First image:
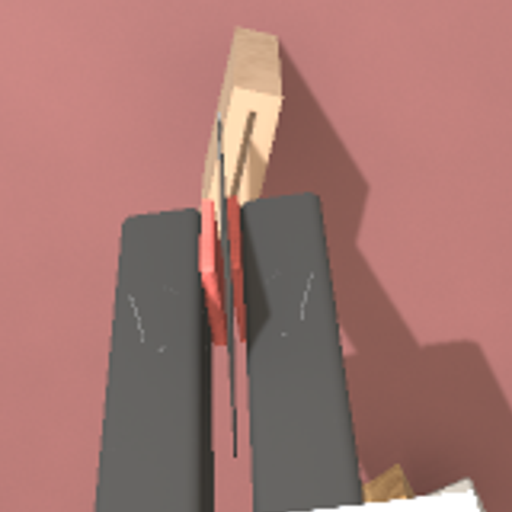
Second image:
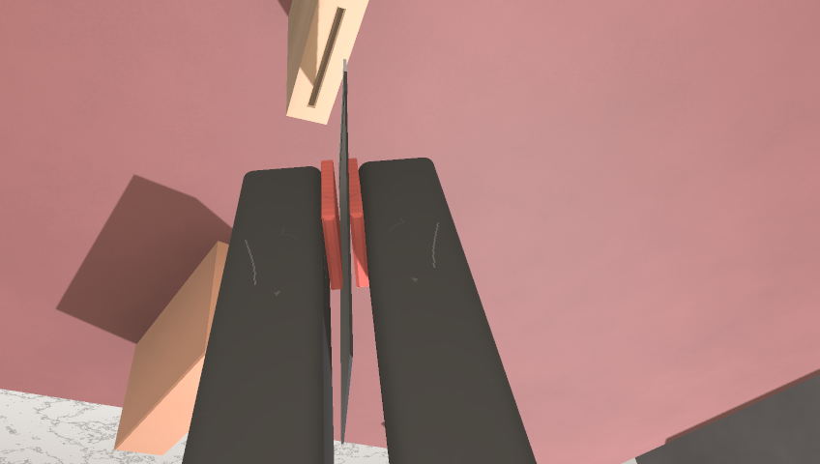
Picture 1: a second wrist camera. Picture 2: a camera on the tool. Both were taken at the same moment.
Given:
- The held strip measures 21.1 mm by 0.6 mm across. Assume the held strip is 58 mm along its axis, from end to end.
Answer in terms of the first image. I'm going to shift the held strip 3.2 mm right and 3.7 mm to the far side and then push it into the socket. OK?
Not yet. Swing the held strip's back end 2.8° left and 2.1° to the near side, pivoting on its tip. Roll it 13.8° clockwise, as seen from its back end. Then make that move, and guide it straight in.

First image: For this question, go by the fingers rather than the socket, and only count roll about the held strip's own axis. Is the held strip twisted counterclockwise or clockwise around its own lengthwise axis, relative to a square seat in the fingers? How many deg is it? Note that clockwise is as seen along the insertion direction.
7.0° clockwise

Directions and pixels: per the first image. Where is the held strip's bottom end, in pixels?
(220, 174)

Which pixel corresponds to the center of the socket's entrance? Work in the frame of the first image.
(239, 173)

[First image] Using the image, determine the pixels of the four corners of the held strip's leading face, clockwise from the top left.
(217, 113), (220, 113), (223, 234), (220, 234)

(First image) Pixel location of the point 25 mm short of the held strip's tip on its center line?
(225, 244)

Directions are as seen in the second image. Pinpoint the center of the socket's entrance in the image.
(324, 60)

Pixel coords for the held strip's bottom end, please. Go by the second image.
(342, 111)

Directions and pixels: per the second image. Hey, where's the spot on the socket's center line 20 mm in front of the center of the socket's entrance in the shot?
(328, 125)

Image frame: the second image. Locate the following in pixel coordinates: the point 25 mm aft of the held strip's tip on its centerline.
(343, 203)

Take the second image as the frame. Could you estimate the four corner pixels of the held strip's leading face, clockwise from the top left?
(343, 60), (346, 61), (341, 155), (338, 155)

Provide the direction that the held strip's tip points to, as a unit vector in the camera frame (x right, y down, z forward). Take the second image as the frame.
[-0.09, -0.72, 0.69]

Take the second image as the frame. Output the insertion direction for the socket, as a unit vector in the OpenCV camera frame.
[-0.13, -0.74, 0.66]

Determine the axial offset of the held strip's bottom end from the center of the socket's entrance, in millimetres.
10.5

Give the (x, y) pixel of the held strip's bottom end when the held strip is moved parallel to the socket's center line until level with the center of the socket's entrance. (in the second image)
(339, 78)

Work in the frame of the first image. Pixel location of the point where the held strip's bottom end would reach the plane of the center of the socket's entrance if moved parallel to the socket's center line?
(221, 151)
